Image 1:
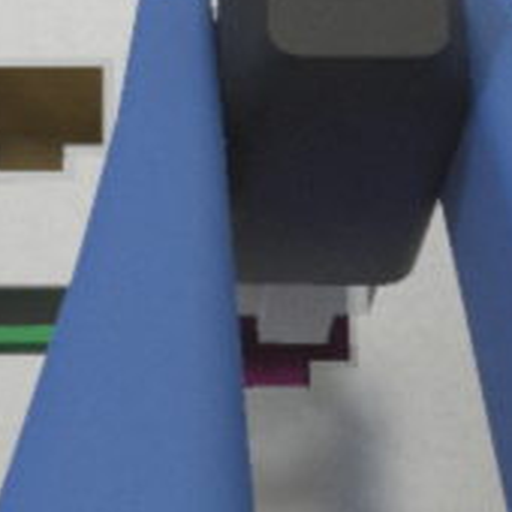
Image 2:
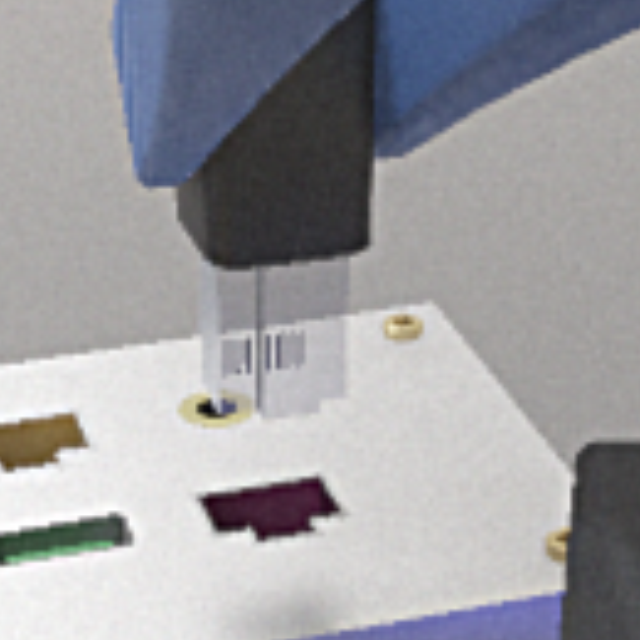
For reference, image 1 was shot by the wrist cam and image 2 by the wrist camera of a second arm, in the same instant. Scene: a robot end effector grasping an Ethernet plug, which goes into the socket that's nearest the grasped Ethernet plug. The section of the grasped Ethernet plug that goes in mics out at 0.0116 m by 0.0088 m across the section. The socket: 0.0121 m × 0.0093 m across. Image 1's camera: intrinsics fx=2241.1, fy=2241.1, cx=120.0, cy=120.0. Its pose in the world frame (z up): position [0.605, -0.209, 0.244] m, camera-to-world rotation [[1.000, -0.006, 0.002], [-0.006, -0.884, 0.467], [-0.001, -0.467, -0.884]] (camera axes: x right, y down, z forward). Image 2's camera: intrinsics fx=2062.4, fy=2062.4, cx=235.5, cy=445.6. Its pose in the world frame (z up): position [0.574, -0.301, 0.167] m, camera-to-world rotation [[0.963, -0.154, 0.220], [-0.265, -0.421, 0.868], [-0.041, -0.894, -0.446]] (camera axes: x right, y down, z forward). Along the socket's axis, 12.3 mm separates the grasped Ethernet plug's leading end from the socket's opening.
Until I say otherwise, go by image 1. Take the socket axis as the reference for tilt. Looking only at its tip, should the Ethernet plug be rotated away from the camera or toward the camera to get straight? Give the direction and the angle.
Away from the camera, 3°
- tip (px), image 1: x=289, y=275
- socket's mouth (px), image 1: x=273, y=318
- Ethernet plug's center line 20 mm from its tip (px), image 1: x=314, y=164
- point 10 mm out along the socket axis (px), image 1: x=281, y=277
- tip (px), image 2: x=273, y=391
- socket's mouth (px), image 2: x=269, y=505
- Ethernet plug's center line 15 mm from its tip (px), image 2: x=272, y=235
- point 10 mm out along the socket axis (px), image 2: x=267, y=411
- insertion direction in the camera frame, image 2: [0.02, 0.86, 0.51]
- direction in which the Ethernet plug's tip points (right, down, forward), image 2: [0.02, 0.88, 0.47]
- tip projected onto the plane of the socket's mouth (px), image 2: x=275, y=507
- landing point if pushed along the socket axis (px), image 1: x=278, y=326
